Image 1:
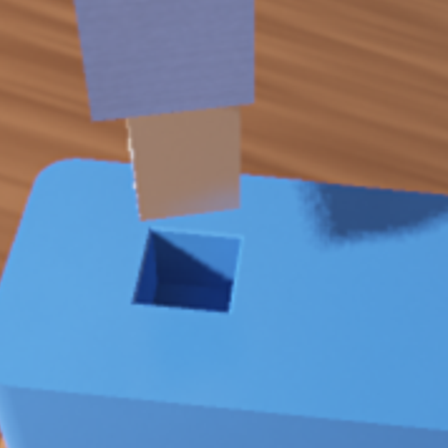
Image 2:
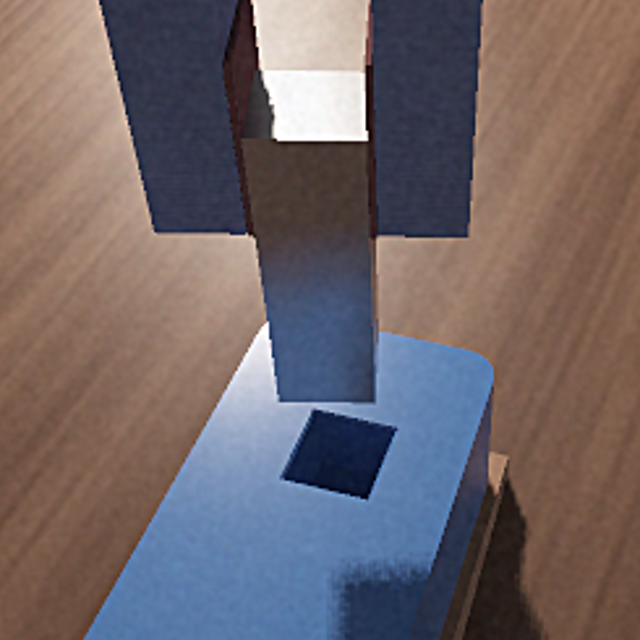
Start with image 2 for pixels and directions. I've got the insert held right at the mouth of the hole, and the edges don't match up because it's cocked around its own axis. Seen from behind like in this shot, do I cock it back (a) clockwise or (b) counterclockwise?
a
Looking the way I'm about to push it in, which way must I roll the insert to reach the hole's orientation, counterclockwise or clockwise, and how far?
Clockwise, 17°.
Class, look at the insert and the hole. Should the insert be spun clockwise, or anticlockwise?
clockwise
